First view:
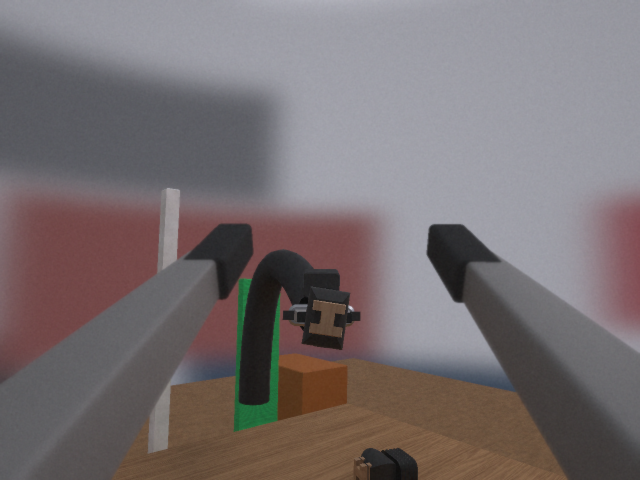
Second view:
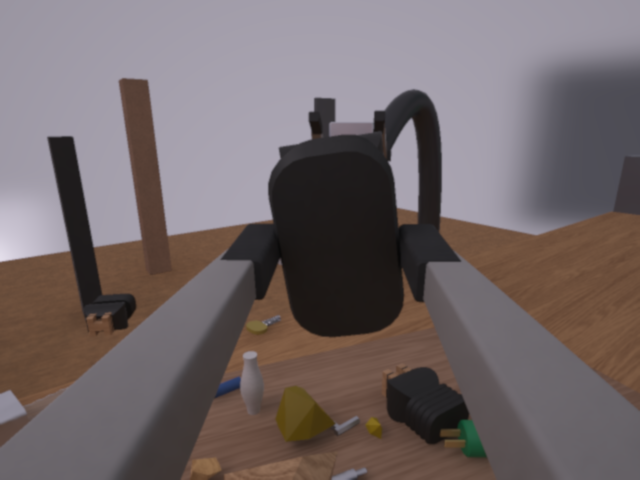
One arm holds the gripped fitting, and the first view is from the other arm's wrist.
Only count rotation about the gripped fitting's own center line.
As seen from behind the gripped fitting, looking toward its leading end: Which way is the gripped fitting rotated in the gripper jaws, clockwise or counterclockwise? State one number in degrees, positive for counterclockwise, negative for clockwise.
7.9

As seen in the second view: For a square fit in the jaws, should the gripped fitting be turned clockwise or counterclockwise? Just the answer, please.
clockwise

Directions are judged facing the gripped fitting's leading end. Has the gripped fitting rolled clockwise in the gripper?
yes

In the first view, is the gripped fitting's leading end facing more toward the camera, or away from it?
toward
